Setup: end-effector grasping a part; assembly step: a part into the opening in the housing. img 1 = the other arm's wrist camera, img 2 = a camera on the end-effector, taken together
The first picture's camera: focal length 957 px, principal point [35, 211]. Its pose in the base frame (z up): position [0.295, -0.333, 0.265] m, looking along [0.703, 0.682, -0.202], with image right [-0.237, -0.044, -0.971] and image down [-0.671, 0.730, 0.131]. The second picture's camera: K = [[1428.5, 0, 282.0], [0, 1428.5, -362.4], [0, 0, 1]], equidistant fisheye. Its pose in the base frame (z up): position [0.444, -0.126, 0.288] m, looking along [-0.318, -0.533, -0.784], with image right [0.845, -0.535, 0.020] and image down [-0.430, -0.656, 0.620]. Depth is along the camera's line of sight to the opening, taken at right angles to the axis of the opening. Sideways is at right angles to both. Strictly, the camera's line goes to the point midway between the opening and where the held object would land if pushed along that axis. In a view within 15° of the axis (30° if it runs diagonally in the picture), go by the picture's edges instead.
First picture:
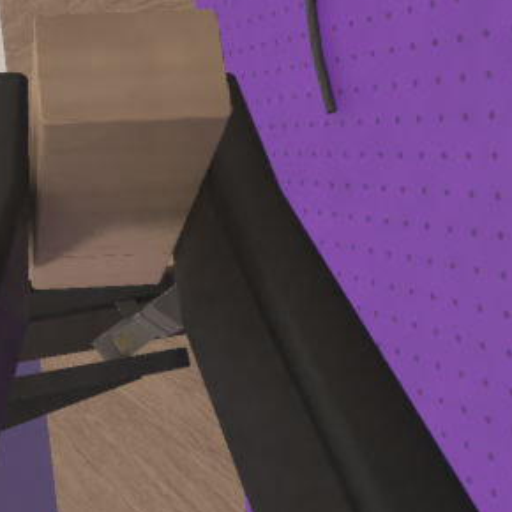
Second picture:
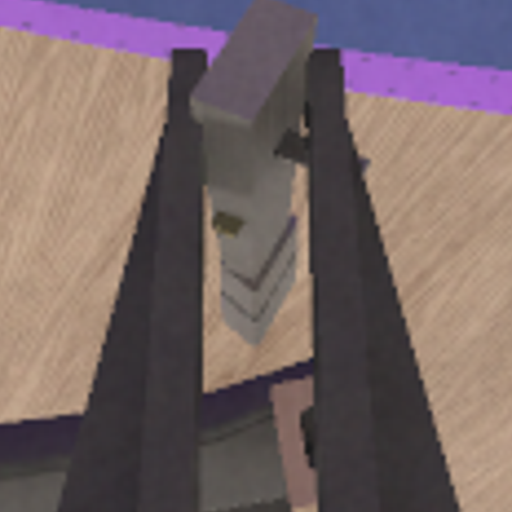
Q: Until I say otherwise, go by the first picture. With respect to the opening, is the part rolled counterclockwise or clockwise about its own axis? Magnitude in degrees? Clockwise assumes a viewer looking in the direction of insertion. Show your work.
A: Across its leading end, its midline runs from [180, 282] to [203, 312]
Matched to the opening, that would run from [190, 279] to [193, 316]
So it's rolled about 34° clockwise
Answer: Clockwise, 34°
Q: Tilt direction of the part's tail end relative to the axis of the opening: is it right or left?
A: Left
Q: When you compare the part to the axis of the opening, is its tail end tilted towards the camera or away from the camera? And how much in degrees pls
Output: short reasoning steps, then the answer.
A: Leading end at [192, 297]
30 mm back along its center line: [145, 325]
If it were straight, that would be at [159, 358]
The difference has a component of 24.4 px away from the camera
At about 6.14 px/mm, that's 24.4 / 6.14 = 4.0 mm
Its tail end leans asin(4.0 / 30) = 8° that way, so its leading end points towards the camera
Answer: Away, 8°
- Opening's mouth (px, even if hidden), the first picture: [93, 245]
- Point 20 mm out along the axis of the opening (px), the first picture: [82, 298]
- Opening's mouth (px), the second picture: [329, 436]
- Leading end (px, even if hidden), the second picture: [256, 304]
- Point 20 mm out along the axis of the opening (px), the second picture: [297, 346]
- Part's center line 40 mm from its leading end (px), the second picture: [255, 70]
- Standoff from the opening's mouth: 8.7 mm
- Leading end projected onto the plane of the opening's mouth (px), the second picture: [271, 344]
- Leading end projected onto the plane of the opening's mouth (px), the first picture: [204, 274]
